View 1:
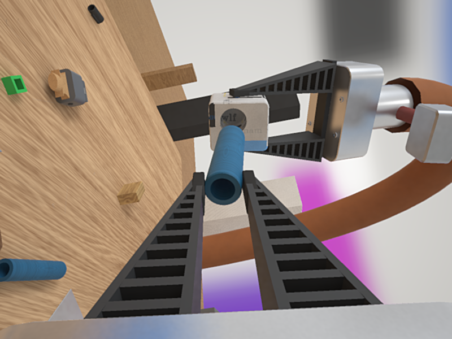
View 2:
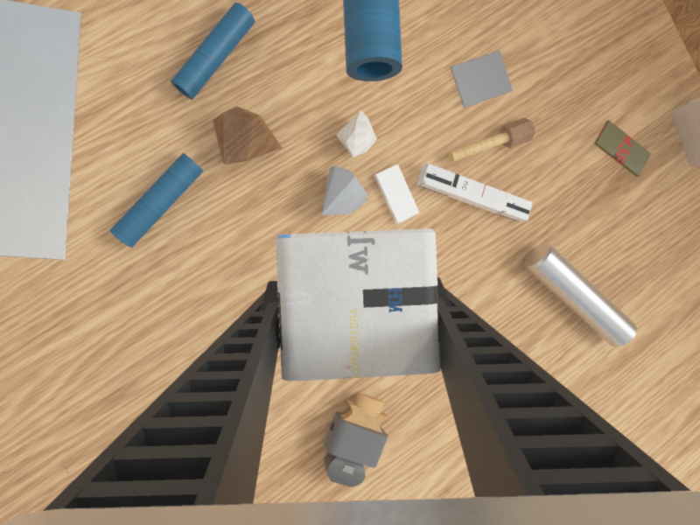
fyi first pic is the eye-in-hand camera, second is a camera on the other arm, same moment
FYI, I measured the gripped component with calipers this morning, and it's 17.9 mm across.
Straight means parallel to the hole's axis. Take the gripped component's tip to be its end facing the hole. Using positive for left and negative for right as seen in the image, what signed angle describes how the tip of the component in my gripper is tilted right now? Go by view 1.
-3°
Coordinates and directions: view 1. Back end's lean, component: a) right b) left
b
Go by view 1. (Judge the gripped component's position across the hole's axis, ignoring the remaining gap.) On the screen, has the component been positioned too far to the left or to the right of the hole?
It has been positioned too far to the left.
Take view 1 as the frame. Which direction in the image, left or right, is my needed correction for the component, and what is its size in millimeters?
Right, 1.6 mm
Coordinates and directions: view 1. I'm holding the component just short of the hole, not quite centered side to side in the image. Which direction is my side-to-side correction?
Rightward.
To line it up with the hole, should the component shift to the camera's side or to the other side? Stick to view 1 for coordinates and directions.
the other side
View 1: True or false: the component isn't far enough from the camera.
True
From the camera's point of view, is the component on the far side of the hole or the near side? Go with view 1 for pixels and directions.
The near side
